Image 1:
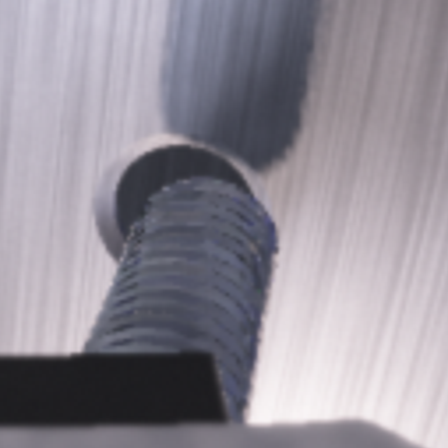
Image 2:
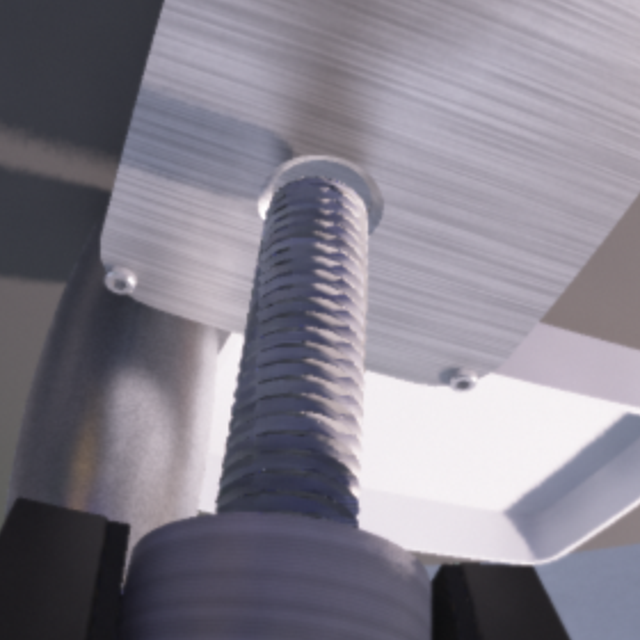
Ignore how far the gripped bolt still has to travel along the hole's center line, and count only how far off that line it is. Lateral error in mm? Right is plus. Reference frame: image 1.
3.4 mm

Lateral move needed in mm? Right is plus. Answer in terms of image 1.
-3.4 mm

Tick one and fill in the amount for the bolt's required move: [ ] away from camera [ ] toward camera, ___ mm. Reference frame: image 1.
Away from camera, 2.3 mm

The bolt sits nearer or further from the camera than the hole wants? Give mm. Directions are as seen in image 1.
Nearer, 2.3 mm.

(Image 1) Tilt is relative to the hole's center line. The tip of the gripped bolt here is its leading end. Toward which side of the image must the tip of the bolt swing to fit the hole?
Right

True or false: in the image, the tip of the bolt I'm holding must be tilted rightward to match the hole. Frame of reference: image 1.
True
